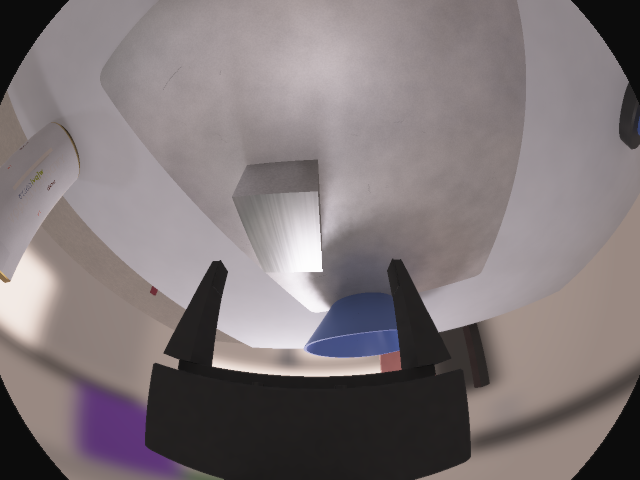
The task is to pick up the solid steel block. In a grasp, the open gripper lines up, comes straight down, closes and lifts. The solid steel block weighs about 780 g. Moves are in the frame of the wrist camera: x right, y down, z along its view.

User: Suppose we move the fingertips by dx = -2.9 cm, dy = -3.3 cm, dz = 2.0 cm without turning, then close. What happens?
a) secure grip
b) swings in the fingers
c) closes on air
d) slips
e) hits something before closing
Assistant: a

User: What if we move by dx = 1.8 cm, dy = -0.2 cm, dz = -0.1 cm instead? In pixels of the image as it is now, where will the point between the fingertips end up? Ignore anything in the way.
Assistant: (335, 262)

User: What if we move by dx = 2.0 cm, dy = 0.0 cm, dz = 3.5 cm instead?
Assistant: (335, 260)
